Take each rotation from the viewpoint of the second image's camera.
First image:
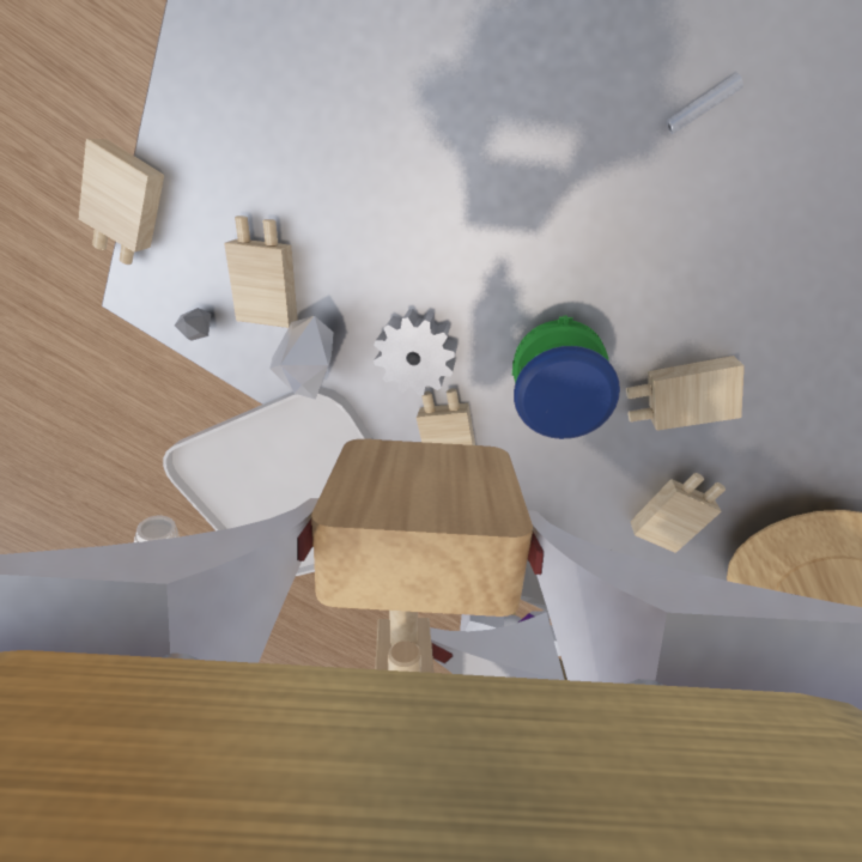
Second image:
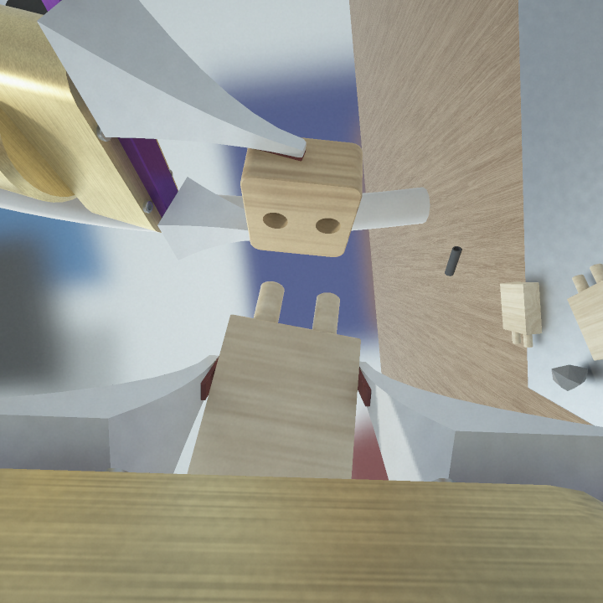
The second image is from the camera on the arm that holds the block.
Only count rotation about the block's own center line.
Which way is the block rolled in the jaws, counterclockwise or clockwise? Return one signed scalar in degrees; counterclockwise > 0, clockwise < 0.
-5
